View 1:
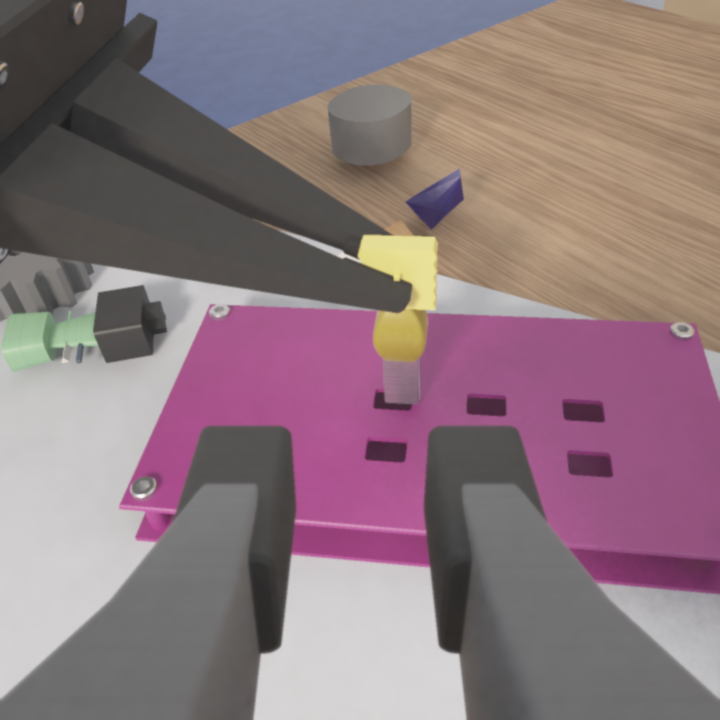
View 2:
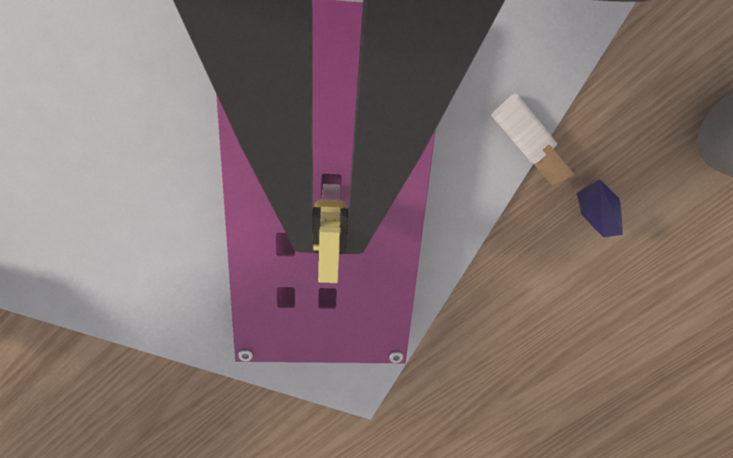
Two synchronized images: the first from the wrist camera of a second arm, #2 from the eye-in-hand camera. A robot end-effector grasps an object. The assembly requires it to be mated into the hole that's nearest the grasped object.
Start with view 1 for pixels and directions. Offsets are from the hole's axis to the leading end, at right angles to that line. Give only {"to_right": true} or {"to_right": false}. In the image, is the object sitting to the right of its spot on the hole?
{"to_right": true}
